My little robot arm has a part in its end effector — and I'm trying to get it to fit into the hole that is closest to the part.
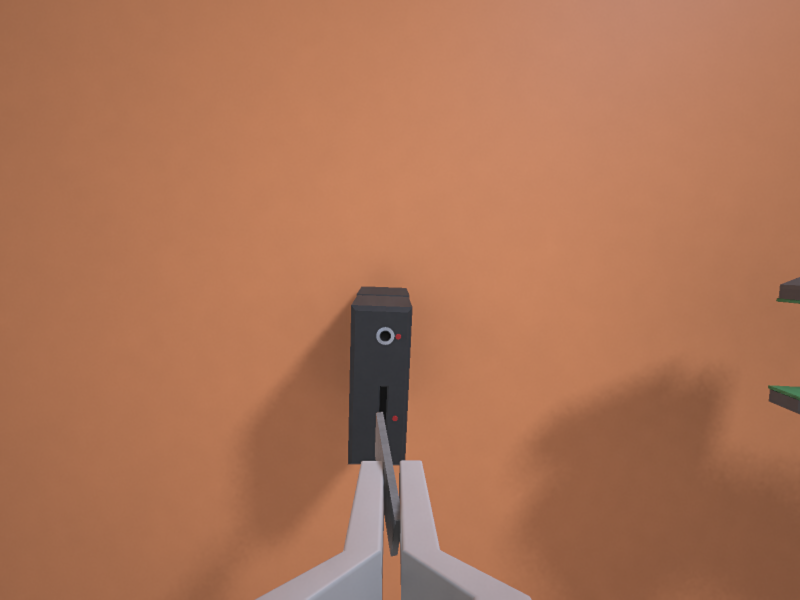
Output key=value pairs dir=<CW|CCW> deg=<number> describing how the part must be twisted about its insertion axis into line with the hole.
dir=CW deg=2
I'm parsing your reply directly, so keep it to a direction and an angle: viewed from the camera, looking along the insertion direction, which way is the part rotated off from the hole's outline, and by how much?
counterclockwise 2°
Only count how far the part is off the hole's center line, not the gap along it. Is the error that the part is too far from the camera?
No
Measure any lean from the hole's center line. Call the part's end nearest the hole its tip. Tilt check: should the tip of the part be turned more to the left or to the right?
right
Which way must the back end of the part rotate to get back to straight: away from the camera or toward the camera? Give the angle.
Toward the camera, 29°
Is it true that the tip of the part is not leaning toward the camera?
No
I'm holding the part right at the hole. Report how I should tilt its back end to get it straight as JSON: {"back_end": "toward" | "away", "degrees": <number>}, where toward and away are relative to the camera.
{"back_end": "toward", "degrees": 29}
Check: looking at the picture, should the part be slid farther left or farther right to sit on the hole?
Farther right
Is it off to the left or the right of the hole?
left
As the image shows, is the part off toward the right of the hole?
No
